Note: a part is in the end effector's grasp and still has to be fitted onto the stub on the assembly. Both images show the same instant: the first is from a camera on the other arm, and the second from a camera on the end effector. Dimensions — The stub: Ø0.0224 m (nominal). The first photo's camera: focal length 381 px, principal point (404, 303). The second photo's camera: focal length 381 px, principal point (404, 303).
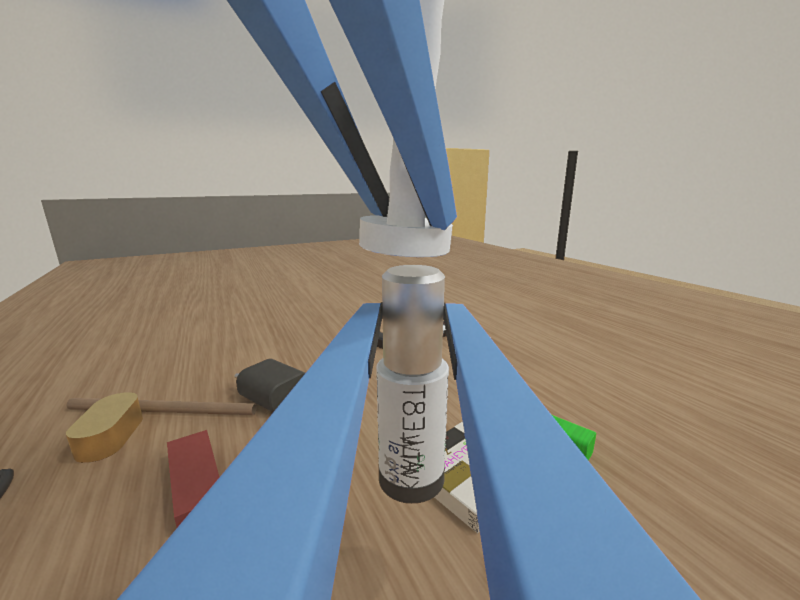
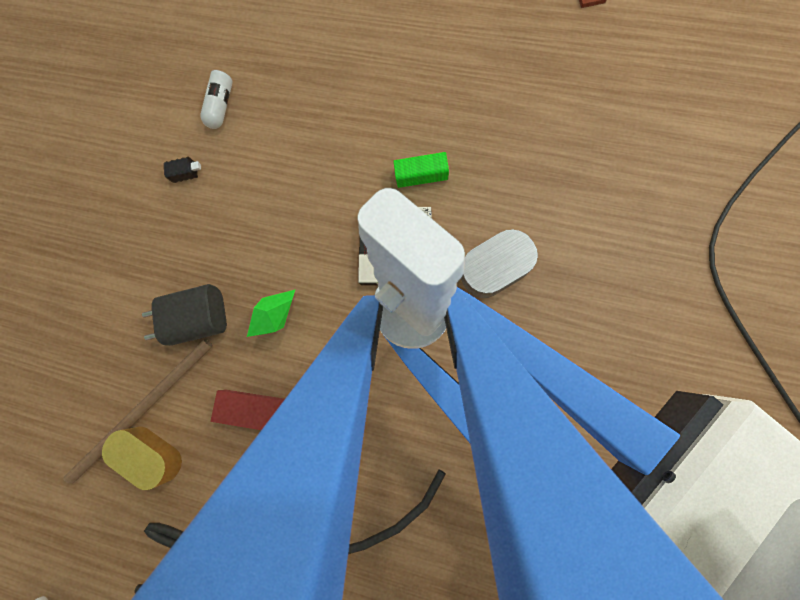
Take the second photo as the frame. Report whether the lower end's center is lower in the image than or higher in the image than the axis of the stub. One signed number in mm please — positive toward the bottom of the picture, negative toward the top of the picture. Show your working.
Lower end at (412, 310), stub at (406, 297)
Gap along the axis ≈ 9.4 mm
Pushed straight on, it lands at (413, 314)
Its miss has a component of 16.6 px toward the bottom of the picture
Scale that way ≈ 2.36 px/mm
Offset = 16.6 / 2.36 = 7.0 mm
=> 7.0
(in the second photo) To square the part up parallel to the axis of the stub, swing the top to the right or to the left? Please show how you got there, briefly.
Lower end at (412, 310)
50 mm back along its center line: (411, 273)
If it were straight, that would be at (400, 281)
The difference has a component of 11.1 px to the right
At about 3.79 px/mm, that's 11.1 / 3.79 = 2.9 mm
Its top leans asin(2.9 / 50) = 3° that way, so its lower end points to the left
=> left
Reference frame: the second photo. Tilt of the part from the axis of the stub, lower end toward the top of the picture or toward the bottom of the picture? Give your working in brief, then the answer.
Lower end at (412, 310)
50 mm back along its center line: (411, 273)
If it were straight, that would be at (400, 281)
The difference has a component of 8.0 px toward the top of the picture
At about 3.7 px/mm, that's 8.0 / 3.7 = 2.2 mm
Its top leans asin(2.2 / 50) = 3° that way, so its lower end points toward the bottom of the picture
=> down
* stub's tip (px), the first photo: (413, 270)
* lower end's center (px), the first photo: (404, 247)
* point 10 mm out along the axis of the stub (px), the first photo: (413, 242)
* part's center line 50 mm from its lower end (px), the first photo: (417, 74)
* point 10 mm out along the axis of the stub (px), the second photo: (404, 293)
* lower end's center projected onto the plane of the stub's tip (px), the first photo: (404, 275)
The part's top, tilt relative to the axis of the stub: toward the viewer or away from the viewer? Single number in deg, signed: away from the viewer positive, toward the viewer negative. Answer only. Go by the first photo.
-1
